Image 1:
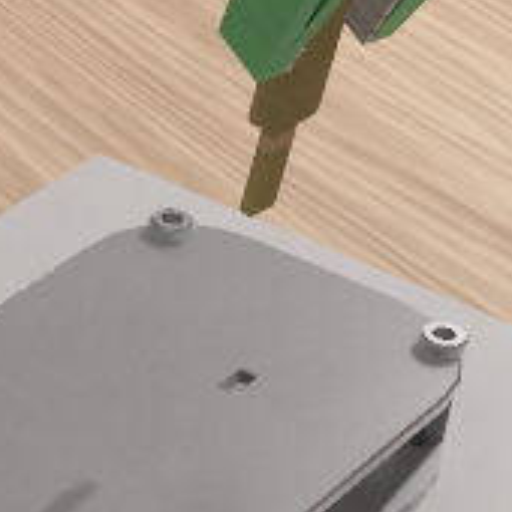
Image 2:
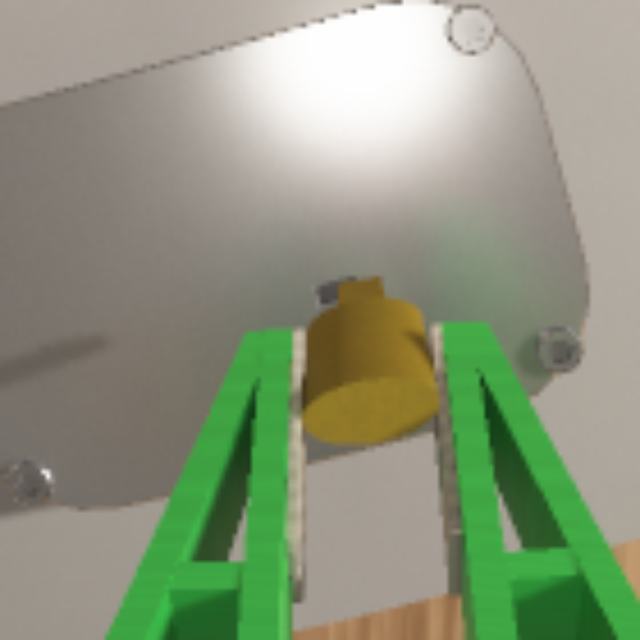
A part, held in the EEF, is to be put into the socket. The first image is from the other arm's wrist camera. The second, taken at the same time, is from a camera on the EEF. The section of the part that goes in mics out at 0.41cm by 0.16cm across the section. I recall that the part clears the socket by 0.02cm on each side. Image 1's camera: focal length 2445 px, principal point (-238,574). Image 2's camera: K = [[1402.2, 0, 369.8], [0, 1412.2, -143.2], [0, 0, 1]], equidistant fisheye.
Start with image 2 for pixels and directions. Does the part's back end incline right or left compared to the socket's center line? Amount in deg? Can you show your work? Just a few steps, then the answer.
Leading end at (361,286)
30 mm back along its center line: (370,398)
If it were straight, that would be at (358,358)
The difference has a component of 11.7 px right
At about 13.4 px/mm, that's 11.7 / 13.4 = 0.9 mm
Its back end leans asin(0.9 / 30) = 2° that way, so its leading end points left
Answer: right, 2 deg
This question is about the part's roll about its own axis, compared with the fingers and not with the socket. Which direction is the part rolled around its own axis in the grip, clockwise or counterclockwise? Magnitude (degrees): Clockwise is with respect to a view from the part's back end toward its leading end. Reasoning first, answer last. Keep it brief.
Across its leading end, its midline runs from (339,290) to (382,283)
Square in the fingers, that would run from (339,287) to (382,285)
So it's rolled about 8° counterclockwise
Answer: counterclockwise, 8 deg
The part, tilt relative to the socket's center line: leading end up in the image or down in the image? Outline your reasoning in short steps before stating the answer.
Leading end at (361,286)
30 mm back along its center line: (370,398)
If it were straight, that would be at (358,358)
The difference has a component of 40.6 px down in the image
At about 12.79 px/mm, that's 40.6 / 12.79 = 3.2 mm
Its back end leans asin(3.2 / 30) = 6° that way, so its leading end points up in the image
Answer: up
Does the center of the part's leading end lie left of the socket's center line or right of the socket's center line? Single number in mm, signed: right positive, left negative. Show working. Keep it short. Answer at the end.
Leading end at (361,286), socket at (337,291)
Gap along the axis ≈ 19.0 mm
Pushed straight in, it lands at (362,255)
Its miss has a component of 25.4 px right
Scale that way ≈ 9.18 px/mm
Offset = 25.4 / 9.18 = 2.8 mm
Answer: 2.8
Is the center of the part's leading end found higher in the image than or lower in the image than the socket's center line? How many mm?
higher, 4.0 mm
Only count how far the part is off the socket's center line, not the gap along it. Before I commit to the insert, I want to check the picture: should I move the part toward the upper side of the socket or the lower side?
Move it toward the lower side in the picture.
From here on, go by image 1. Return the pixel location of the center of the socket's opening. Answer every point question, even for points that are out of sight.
(237,381)
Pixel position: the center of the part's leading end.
(256,208)
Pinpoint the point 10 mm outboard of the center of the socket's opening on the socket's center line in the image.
(250,304)
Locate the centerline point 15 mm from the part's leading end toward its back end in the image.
(290,87)
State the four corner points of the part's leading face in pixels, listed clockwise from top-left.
(238,211), (263,198), (274,205), (250,218)
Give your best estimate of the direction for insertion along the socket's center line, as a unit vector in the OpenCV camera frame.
[-0.01, 0.78, 0.63]
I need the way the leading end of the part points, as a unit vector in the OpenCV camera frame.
[-0.10, 0.72, 0.68]
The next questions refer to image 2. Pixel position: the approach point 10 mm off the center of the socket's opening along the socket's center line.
(334,309)
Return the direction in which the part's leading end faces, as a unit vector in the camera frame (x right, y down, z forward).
[-0.03, 0.02, 1.00]
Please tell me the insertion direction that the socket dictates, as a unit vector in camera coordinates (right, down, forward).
[0.00, 0.12, 0.99]
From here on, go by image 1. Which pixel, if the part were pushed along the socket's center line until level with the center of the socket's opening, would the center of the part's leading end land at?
(232,356)
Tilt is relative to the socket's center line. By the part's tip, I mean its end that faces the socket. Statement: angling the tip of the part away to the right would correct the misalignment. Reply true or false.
true
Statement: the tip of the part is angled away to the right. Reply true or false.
false
